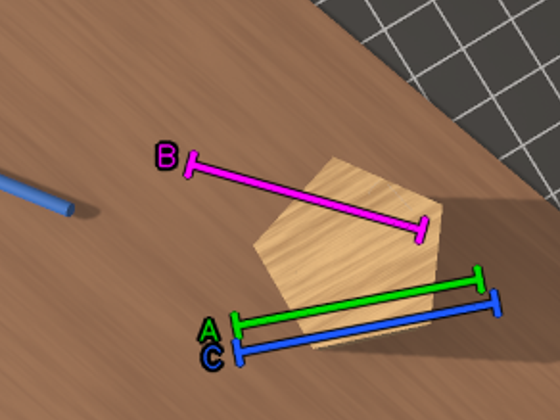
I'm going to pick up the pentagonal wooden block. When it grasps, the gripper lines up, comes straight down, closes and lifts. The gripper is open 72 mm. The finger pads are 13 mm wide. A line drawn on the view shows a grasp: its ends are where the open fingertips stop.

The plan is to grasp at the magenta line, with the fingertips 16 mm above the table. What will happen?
A finger hits the pentagonal wooden block on the way in.
